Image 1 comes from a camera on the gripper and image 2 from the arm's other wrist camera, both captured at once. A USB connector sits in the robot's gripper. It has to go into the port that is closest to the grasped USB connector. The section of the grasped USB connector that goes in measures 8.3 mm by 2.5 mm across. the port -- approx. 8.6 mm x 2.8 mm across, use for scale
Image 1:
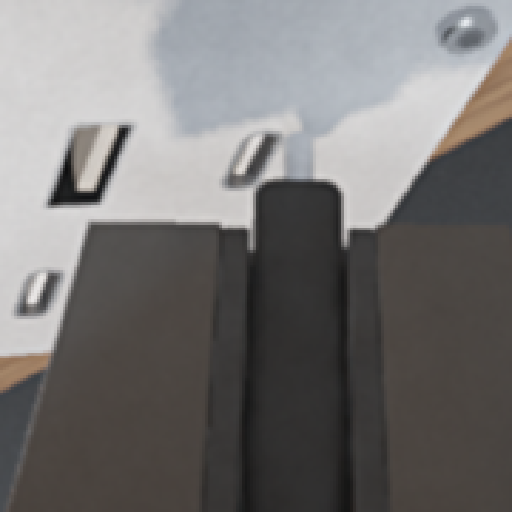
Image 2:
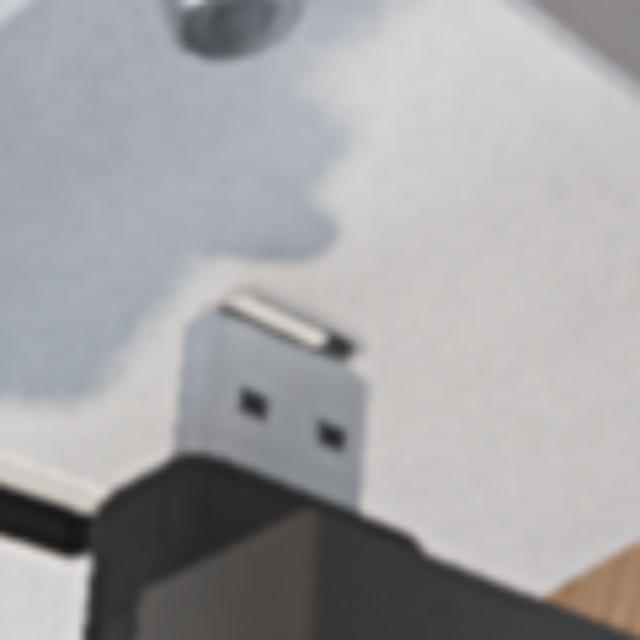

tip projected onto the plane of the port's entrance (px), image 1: x=289, y=130
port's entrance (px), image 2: x=282, y=335
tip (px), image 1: x=298, y=165
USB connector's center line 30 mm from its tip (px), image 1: x=295, y=490
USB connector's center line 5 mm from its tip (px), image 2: x=269, y=471

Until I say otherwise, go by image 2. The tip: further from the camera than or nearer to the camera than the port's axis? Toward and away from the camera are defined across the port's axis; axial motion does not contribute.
nearer

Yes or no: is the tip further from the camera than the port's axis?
no
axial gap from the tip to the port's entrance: 3.5 mm
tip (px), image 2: x=279, y=352

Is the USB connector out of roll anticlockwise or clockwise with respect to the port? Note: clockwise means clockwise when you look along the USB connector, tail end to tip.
anticlockwise

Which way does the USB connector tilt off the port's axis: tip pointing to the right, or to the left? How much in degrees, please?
right, 20.9°

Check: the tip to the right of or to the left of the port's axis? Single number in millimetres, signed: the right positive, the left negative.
-0.3

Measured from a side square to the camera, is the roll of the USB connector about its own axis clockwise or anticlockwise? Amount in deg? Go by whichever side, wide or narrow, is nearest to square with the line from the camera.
clockwise, 34.7°
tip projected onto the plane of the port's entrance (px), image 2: x=253, y=277
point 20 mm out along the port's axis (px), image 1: x=308, y=381
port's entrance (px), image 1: x=251, y=160
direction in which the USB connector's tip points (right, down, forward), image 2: [0.06, -0.93, 0.36]

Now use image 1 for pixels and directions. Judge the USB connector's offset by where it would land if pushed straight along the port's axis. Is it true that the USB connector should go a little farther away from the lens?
Yes

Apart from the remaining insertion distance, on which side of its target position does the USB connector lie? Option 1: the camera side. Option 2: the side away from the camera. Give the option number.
1
